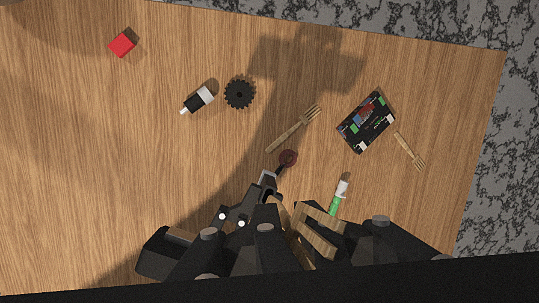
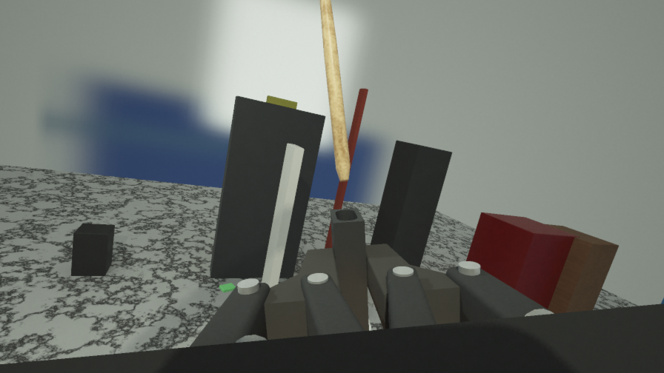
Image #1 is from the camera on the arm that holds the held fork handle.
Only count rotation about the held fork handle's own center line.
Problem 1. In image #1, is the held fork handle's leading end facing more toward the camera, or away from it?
away
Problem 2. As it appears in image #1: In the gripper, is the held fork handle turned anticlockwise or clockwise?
clockwise
